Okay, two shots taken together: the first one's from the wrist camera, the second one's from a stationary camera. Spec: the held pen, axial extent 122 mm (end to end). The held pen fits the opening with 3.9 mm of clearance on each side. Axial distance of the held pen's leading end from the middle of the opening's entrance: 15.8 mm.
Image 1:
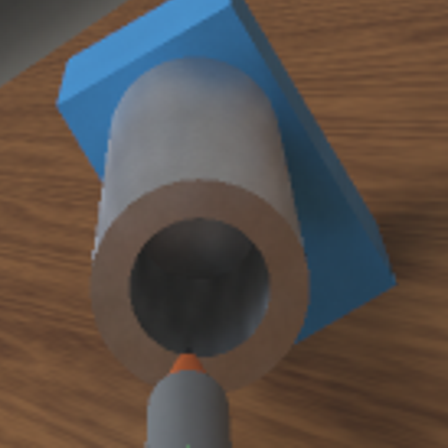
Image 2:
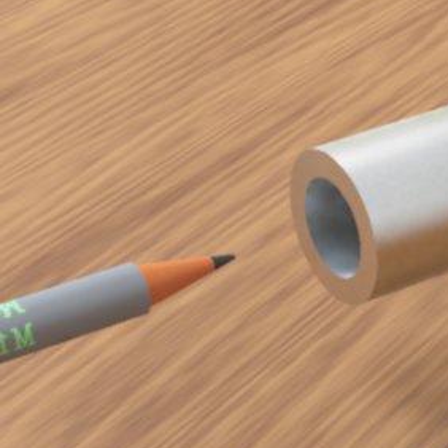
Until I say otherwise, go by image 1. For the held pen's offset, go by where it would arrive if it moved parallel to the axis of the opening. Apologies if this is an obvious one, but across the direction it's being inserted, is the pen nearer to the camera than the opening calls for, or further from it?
further
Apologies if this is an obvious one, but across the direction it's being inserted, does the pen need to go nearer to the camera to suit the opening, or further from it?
nearer
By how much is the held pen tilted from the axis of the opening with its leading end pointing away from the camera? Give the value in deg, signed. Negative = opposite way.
0.1
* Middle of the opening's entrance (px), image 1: (199, 287)
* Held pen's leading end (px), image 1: (187, 350)
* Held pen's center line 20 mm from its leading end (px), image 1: (188, 428)
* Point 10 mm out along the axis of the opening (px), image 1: (200, 319)
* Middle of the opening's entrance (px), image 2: (332, 227)
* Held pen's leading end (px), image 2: (234, 256)
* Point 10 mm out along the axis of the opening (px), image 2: (274, 247)
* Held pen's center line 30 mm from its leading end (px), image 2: (45, 319)
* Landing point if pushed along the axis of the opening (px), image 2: (325, 225)
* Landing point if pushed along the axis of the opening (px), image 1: (187, 298)
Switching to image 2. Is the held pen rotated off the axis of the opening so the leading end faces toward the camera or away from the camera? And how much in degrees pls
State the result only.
0.0 degrees
